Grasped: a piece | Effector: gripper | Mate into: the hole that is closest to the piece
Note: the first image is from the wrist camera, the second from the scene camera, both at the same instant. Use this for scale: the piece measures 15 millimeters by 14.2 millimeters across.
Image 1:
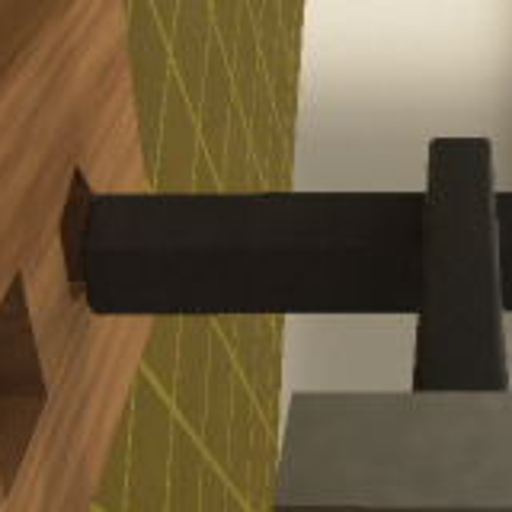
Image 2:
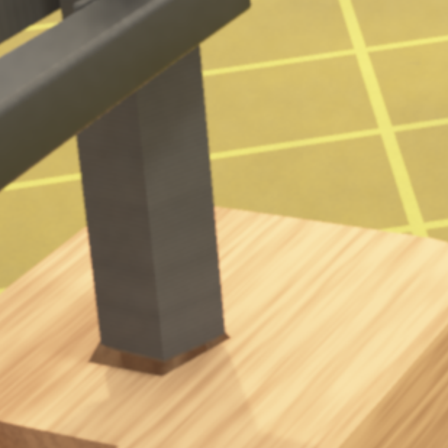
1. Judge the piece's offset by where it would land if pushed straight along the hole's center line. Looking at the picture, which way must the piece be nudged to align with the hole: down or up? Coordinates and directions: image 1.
Up

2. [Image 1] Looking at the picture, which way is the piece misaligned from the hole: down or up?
Down

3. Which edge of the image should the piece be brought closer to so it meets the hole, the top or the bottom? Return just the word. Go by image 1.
top

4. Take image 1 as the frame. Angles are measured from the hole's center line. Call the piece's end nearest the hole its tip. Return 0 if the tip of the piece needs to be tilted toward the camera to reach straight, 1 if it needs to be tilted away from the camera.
1

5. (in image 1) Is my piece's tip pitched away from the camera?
No.

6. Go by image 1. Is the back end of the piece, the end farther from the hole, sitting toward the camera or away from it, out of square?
Away from it
